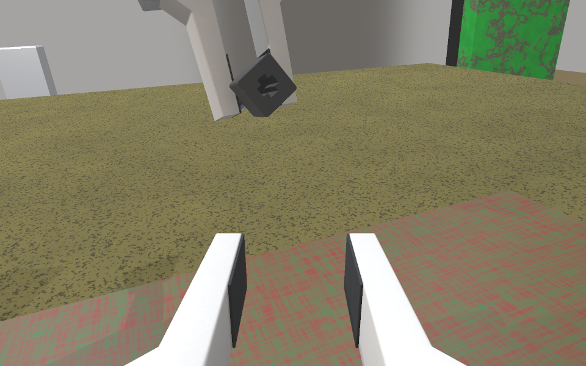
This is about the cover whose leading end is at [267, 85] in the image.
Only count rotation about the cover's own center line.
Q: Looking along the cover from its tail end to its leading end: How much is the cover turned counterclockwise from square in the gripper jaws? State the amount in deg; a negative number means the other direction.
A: -31
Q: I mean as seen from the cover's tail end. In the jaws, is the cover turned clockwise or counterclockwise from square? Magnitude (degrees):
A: clockwise, 31°
